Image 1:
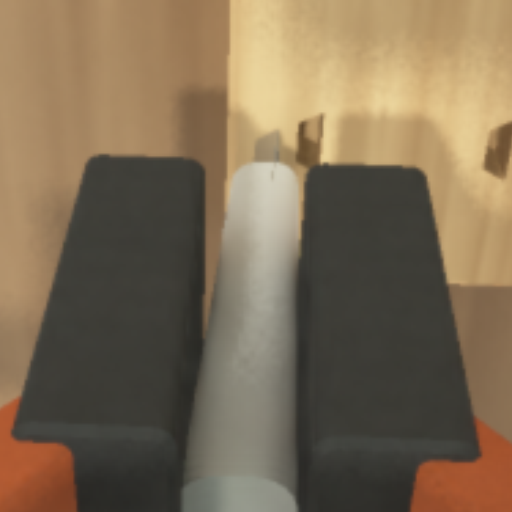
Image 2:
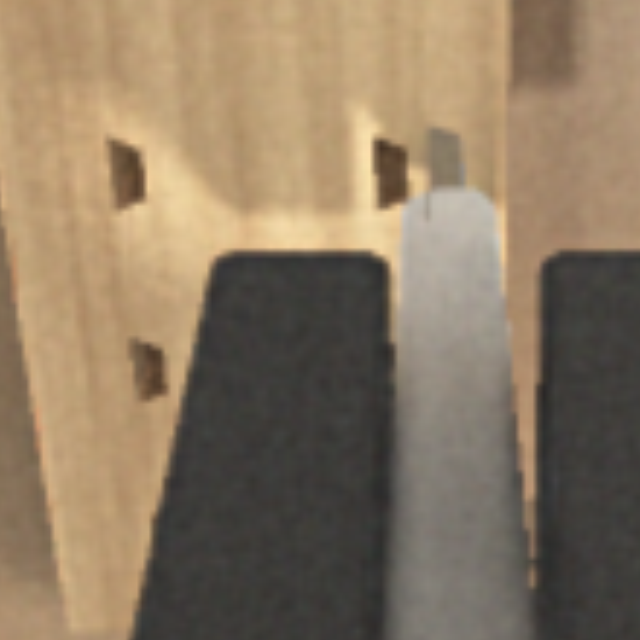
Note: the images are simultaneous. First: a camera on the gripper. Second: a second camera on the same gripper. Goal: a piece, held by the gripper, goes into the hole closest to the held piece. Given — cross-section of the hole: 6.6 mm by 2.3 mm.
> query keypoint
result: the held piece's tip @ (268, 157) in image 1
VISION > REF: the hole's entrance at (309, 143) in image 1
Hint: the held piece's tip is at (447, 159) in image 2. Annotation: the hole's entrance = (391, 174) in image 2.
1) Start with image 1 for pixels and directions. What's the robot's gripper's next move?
Twist the piece 6° clockwise, as seen from its back end. Move the piece 3.8 mm right and 1.3 mm toward the camera. Then slide it straight in.
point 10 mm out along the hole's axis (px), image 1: (311, 203)
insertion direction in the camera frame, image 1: [0.05, -0.59, 0.81]
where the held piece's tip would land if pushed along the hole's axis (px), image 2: (448, 156)
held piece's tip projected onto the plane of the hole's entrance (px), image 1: (268, 156)

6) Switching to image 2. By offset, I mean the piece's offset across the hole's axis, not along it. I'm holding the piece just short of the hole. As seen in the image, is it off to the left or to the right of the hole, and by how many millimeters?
To the right, 3.7 mm

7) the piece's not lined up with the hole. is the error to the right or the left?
to the right
